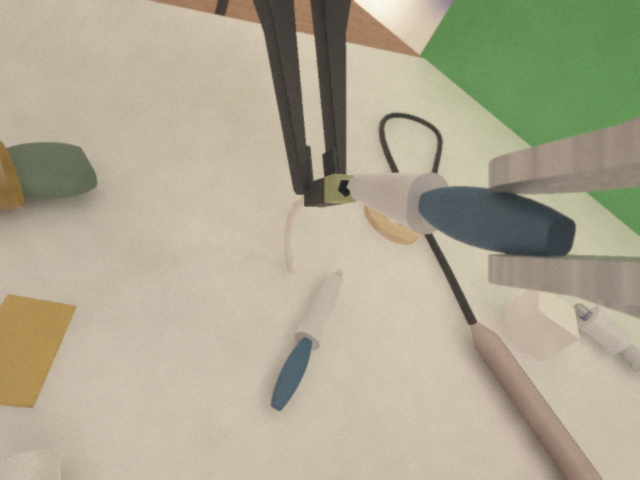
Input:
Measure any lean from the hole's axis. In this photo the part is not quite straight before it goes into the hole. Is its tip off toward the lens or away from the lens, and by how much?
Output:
Away from the lens, 16°
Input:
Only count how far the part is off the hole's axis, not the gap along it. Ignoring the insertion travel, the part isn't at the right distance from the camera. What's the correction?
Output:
Bring it closer to the camera.
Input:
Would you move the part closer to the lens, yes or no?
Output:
Yes
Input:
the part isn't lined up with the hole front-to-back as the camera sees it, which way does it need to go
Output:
forward, toward the camera
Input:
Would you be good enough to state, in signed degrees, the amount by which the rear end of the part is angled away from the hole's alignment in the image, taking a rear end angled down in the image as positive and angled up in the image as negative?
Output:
+8°
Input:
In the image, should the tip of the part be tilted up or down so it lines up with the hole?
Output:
down
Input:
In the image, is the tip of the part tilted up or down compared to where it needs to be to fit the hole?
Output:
up
